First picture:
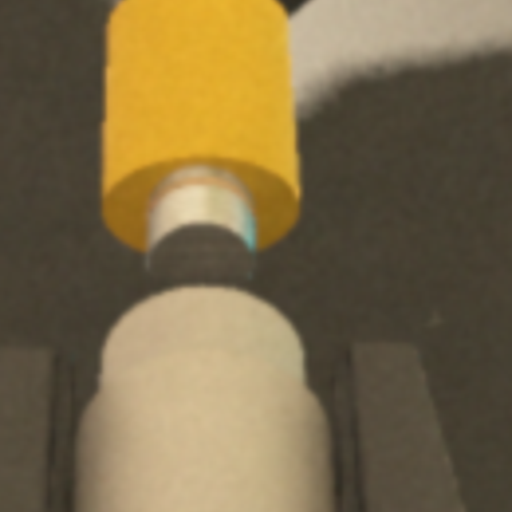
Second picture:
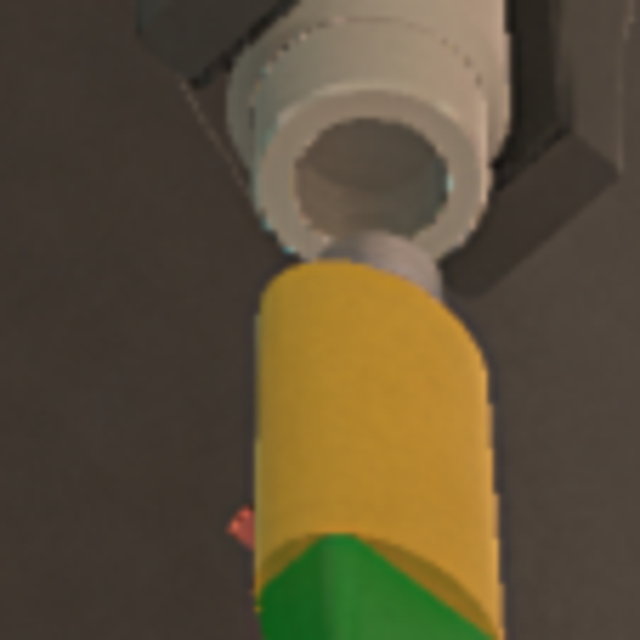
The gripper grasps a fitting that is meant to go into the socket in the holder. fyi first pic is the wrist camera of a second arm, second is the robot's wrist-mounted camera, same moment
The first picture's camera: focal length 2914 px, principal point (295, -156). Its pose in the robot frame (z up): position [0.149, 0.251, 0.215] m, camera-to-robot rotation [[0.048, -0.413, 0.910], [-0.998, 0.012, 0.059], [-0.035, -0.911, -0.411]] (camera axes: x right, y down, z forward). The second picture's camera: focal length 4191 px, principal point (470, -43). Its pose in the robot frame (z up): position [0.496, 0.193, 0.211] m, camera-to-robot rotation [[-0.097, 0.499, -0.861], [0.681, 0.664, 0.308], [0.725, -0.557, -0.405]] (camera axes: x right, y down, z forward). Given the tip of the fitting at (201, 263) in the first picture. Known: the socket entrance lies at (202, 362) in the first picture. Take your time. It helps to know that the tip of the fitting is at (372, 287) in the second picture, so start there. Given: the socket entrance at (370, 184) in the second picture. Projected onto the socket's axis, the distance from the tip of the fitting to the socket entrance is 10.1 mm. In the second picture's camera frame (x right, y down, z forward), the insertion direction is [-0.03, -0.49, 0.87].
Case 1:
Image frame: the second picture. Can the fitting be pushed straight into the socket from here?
Yes. It's lined up and straight, so slide it straight in.

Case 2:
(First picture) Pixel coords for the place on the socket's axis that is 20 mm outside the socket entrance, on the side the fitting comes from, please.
(200, 175)

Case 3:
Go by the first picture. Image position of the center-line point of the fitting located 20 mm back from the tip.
(199, 92)

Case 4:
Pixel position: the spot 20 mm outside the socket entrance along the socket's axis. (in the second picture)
(374, 396)

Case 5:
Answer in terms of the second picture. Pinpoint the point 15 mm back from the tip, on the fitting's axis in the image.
(376, 456)

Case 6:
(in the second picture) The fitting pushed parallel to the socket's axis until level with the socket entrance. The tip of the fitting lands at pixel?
(370, 184)

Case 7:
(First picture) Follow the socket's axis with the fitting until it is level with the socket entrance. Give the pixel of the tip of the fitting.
(202, 362)

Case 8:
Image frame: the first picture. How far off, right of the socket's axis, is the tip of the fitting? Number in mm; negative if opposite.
0.0
